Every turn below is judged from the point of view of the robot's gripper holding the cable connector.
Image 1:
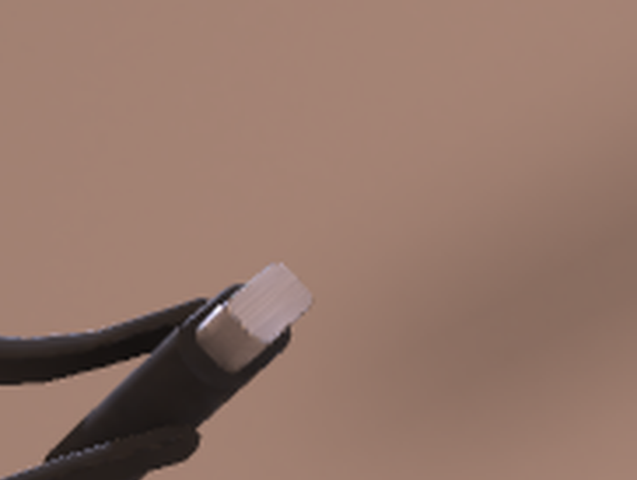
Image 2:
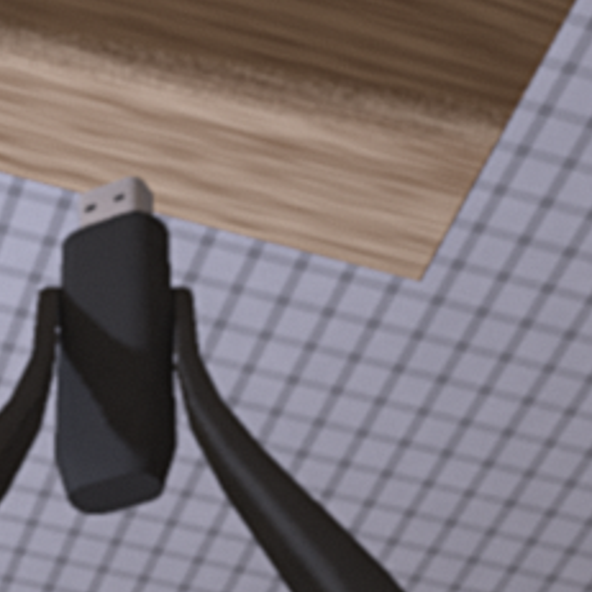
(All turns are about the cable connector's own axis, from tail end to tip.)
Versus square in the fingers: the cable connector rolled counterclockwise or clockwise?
counterclockwise
